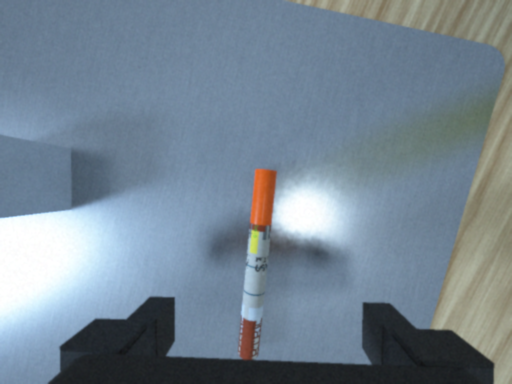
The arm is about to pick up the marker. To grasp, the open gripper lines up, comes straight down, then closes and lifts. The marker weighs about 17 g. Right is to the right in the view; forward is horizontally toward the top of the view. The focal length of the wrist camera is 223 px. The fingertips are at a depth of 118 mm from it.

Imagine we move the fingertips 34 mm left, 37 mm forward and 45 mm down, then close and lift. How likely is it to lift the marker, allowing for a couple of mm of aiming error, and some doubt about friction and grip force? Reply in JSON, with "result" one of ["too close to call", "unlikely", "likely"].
{"result": "too close to call"}

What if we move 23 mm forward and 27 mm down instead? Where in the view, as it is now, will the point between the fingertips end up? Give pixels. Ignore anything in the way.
[266, 261]

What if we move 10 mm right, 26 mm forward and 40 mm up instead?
[295, 319]

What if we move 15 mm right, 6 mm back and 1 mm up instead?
[295, 335]
